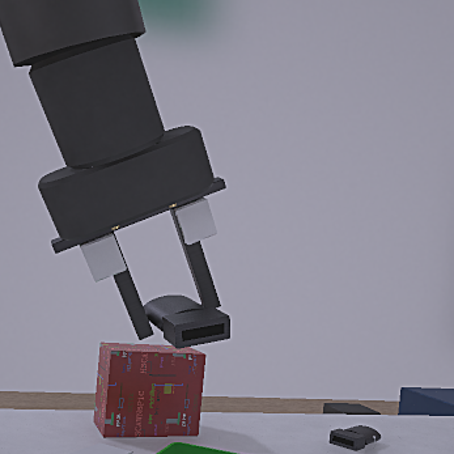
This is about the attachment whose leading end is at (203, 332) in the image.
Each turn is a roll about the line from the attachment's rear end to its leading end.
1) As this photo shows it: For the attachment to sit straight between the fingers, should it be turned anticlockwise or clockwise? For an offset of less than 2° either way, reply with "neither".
Anticlockwise
